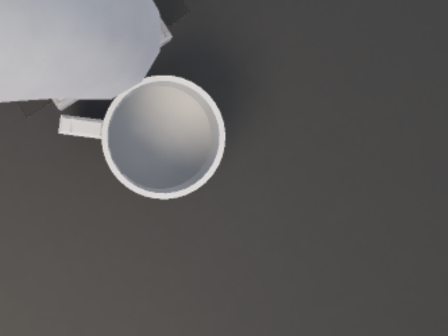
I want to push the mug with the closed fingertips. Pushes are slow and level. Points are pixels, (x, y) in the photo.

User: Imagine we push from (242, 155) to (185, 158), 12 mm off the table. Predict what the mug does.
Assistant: It slides, and turns clockwise by about 20° (seen from above).

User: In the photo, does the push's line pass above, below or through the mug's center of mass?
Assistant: Below it

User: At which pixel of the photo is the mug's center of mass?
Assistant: (152, 136)

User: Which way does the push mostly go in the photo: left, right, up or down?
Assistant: left
